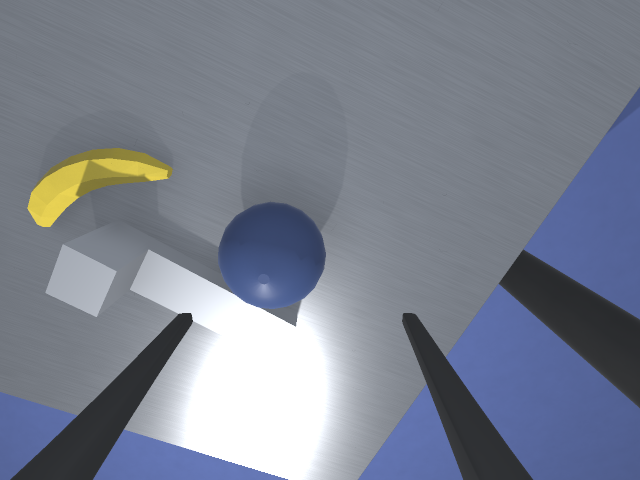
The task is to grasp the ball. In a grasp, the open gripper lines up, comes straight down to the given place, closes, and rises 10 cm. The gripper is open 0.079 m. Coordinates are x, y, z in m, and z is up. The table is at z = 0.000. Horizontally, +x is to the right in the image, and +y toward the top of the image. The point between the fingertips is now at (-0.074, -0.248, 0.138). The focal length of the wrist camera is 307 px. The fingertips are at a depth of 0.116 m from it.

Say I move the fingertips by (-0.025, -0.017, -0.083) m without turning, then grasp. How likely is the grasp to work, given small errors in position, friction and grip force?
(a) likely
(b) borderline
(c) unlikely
b

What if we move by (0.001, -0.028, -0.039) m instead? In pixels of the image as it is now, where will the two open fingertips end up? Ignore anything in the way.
(231, 320) and (380, 320)

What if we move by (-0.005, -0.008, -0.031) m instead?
(211, 294) and (375, 294)

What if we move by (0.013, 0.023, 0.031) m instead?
(182, 310) and (493, 310)
